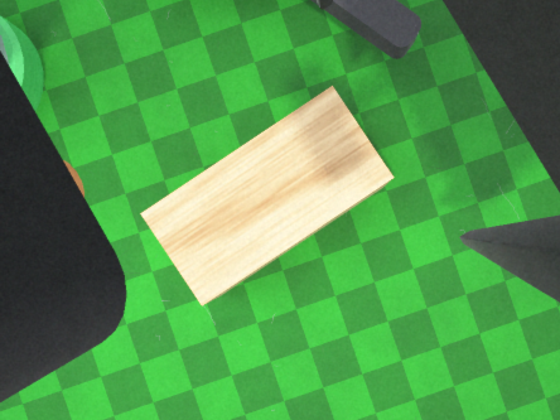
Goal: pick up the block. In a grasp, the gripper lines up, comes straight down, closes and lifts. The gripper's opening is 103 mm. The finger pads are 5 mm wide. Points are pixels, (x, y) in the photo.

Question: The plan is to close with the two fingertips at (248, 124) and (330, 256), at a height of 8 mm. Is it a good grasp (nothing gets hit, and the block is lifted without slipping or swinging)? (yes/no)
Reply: yes
